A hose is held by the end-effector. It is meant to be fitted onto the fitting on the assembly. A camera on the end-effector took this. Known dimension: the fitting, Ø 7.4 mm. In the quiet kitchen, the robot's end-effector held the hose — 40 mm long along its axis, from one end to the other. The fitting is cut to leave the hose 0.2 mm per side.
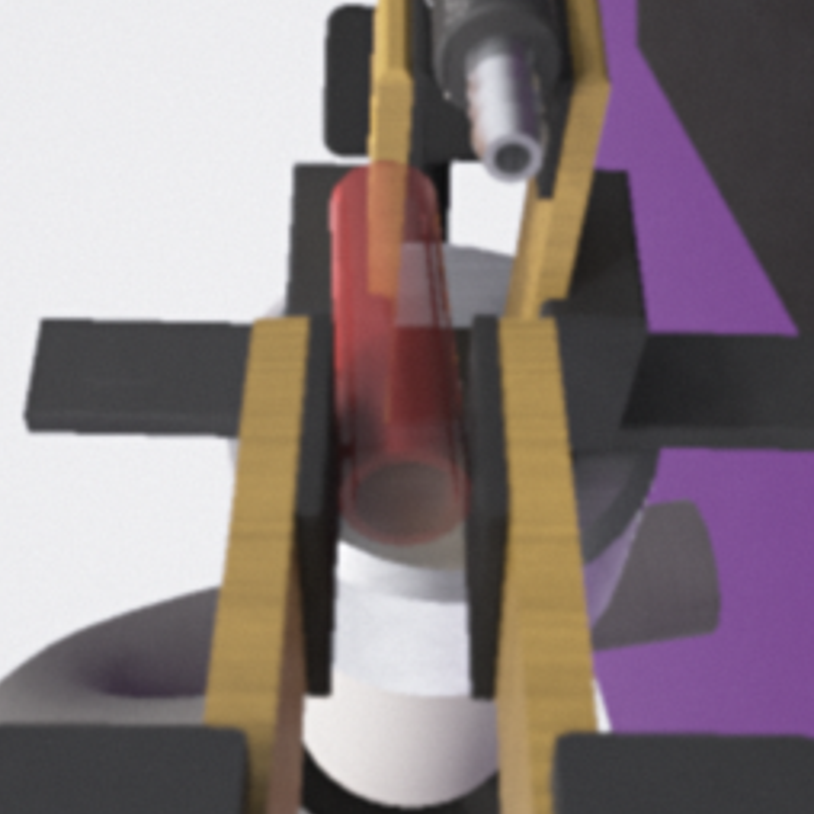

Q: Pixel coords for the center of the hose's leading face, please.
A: [384, 203]

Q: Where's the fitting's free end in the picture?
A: [512, 159]

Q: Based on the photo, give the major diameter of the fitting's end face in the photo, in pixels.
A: 60 px

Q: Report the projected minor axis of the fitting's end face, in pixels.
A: 50 px

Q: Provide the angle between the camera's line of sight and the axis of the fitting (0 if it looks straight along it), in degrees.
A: 33°

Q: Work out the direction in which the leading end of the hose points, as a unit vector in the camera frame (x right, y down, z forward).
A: [-0.02, -0.65, 0.76]

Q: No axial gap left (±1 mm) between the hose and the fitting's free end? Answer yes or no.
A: no

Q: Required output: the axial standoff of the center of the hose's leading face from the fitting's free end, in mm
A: 6 mm

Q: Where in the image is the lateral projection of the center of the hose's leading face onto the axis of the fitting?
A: [516, 192]

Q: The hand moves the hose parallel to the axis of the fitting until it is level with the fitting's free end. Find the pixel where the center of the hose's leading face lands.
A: [383, 169]

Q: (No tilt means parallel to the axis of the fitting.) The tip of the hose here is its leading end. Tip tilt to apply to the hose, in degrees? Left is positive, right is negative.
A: -2°

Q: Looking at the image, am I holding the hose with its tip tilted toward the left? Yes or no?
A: Yes
